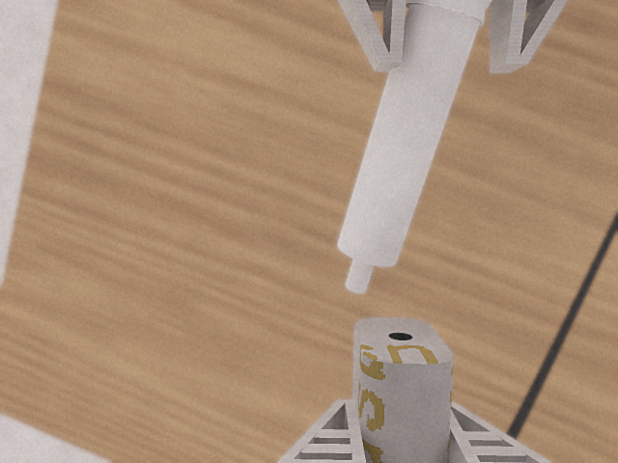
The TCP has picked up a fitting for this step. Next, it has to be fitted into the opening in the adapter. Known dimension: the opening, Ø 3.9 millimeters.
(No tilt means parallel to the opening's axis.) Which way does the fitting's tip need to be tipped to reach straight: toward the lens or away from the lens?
Toward the lens, by 9°.

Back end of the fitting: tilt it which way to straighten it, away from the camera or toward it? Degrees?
Away from the camera, 9°

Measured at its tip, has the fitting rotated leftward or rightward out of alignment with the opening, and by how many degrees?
Leftward, 16°

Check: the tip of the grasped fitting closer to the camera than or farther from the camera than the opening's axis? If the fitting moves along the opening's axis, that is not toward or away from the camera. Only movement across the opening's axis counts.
farther

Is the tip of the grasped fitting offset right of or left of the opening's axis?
left

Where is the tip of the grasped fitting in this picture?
[355, 288]

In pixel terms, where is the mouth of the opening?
[400, 336]

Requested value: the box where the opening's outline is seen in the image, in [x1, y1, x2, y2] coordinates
[388, 332, 412, 340]

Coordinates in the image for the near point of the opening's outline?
[400, 340]

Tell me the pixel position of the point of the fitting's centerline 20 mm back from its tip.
[391, 178]

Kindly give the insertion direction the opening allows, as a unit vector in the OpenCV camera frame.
[-0.01, 0.99, 0.12]

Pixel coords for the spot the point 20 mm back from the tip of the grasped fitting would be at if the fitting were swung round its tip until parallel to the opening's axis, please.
[358, 171]
